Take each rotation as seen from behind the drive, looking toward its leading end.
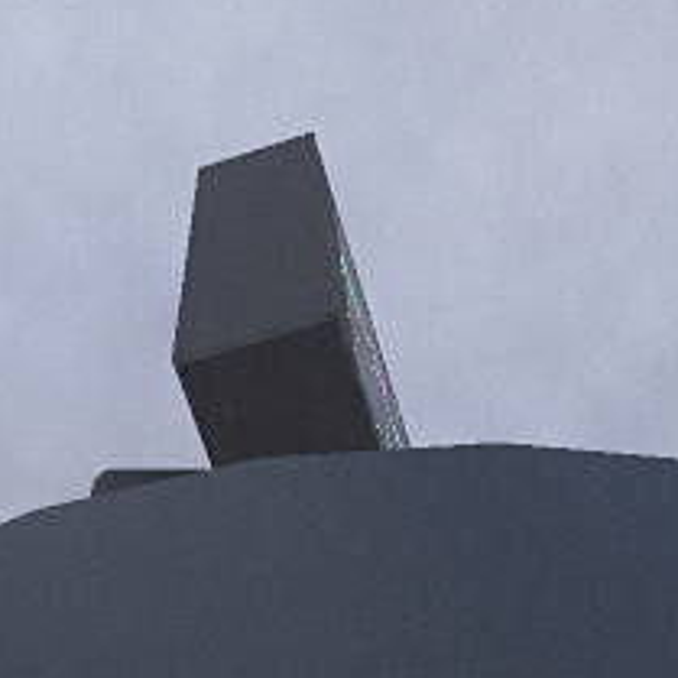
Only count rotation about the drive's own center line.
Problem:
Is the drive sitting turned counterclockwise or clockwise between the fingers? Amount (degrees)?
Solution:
19° counterclockwise
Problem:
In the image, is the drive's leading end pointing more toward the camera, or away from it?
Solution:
away
